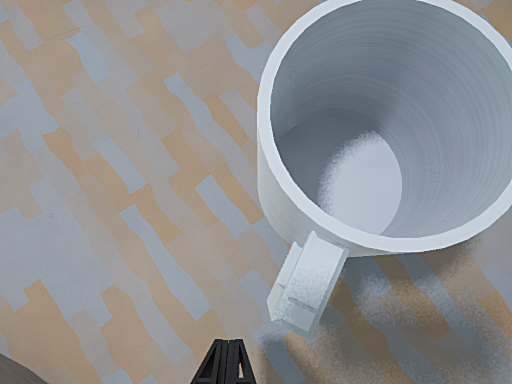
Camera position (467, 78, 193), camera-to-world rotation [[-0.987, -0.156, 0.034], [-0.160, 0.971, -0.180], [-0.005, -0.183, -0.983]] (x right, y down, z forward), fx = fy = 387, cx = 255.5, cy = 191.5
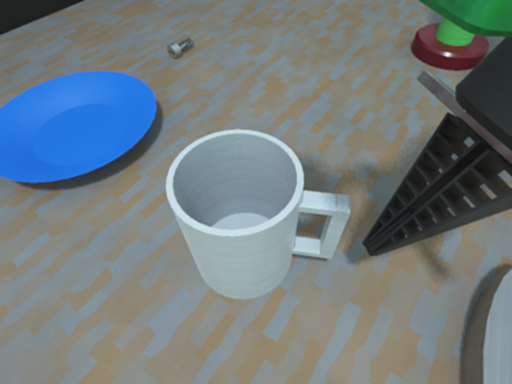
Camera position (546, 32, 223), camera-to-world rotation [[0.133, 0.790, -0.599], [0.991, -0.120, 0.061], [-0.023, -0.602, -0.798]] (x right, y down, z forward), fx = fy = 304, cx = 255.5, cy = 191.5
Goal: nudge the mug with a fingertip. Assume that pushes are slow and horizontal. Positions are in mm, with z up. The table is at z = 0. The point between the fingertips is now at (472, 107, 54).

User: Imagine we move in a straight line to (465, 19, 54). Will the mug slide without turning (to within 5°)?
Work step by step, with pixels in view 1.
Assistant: The push goes from (229, 346) to (286, 107).
In view 1, it goes mostly up.
The center of mass is at (344, 175). Projected to the push's height, it's at (352, 167).
The push's line passes left of the center of mass.
Pushing up, left of the center of mass, turns it clockwise.
Answer: No.
